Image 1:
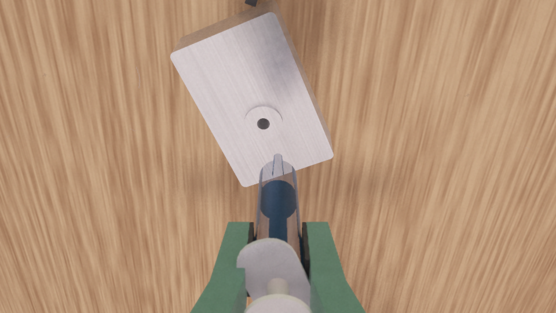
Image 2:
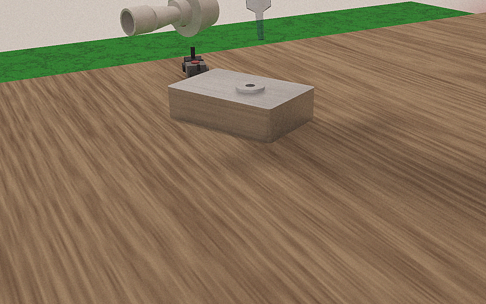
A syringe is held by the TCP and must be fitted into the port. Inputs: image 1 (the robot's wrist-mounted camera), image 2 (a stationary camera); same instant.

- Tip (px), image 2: (261, 39)
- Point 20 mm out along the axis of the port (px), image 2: (249, 54)
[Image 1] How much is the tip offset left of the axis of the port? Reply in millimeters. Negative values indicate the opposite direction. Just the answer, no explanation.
-7.5
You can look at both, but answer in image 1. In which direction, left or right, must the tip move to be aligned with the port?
Left
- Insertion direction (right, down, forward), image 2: [0.02, 0.91, 0.42]
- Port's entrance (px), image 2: (250, 85)
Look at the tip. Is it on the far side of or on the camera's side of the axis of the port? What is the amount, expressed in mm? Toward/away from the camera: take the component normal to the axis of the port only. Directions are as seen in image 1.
0.9 mm to the far side
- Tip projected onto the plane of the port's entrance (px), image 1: (278, 126)
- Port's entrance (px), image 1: (263, 123)
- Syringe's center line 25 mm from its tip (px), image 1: (277, 183)
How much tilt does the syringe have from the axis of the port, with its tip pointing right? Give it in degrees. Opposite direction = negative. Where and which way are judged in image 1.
0
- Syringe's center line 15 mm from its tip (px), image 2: (259, 14)
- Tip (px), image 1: (277, 157)
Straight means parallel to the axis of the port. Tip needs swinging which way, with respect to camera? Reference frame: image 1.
Toward the camera.
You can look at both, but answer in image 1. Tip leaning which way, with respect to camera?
Away from the camera.
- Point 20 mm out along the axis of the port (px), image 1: (261, 145)
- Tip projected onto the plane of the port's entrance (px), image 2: (261, 83)
